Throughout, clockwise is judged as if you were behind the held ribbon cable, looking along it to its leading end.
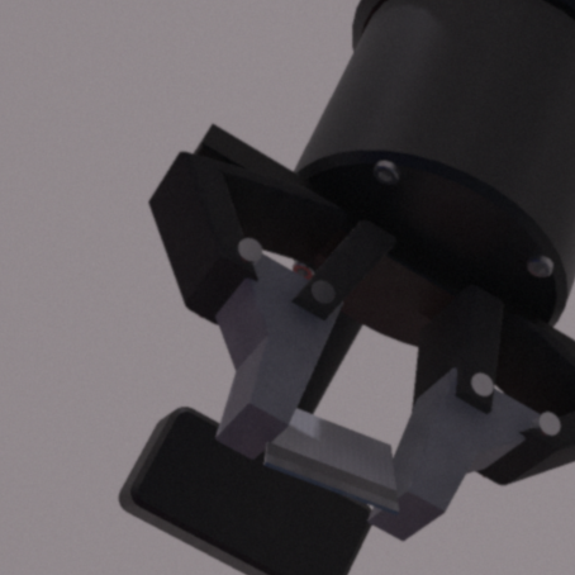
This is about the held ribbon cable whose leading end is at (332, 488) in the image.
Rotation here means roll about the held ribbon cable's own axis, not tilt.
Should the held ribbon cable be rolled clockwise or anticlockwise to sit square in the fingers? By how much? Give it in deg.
anticlockwise, 9 degrees
